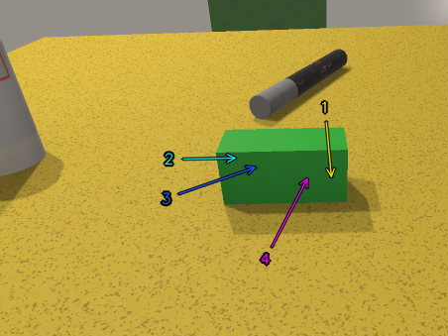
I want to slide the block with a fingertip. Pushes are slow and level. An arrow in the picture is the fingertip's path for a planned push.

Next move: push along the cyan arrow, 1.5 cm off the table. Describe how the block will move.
It slides along with almost no turn.
